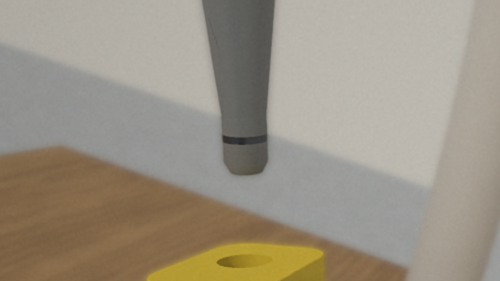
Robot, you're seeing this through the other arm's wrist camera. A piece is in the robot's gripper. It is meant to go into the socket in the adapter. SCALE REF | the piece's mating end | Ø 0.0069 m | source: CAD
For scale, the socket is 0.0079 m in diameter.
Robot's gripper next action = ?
Tilt the piece's tail end 7 deg away from the camera, pivoting on its tip. Move the piece 8 mm toward the camera. Then guide it straight in.
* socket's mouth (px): [244, 260]
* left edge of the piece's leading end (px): [229, 172]
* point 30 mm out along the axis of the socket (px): [241, 55]
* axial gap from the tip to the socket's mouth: 12 mm
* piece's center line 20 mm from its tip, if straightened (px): [244, 42]
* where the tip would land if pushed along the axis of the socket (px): [247, 248]
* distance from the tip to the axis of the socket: 8 mm
